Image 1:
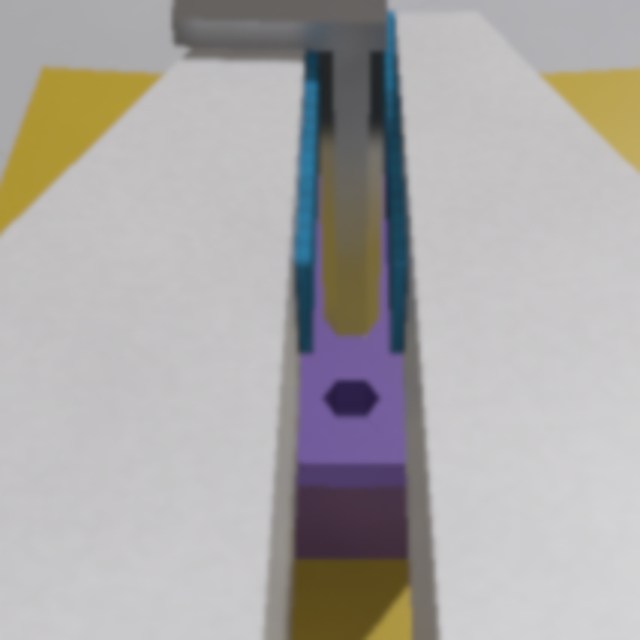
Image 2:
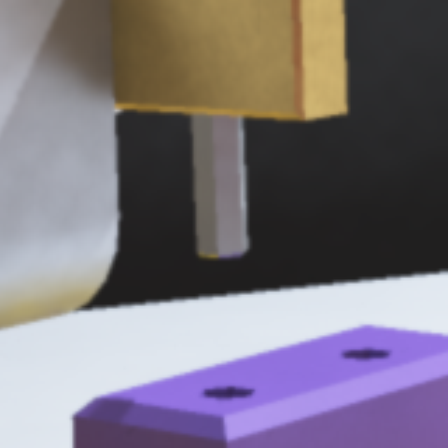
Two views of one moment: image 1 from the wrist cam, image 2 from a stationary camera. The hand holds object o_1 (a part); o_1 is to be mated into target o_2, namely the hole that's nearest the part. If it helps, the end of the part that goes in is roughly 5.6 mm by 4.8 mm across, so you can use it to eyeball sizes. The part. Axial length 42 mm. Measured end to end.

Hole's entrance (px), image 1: [351, 398]
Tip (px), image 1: [351, 320]
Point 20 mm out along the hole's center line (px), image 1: [351, 288]
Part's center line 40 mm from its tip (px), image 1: [351, 14]
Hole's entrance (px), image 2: [227, 392]
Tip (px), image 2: [222, 254]
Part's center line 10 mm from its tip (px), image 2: [218, 158]
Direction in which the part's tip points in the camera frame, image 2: [0.04, 1.00, 0.08]
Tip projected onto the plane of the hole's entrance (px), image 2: [227, 392]
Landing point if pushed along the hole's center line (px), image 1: [351, 398]
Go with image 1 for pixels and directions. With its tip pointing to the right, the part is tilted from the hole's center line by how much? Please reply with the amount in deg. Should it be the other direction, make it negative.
0.0
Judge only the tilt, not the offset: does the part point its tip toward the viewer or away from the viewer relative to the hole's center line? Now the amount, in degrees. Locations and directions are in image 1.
Away, 0.6°
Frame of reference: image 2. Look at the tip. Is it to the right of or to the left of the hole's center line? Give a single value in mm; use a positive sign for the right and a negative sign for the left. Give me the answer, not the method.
0
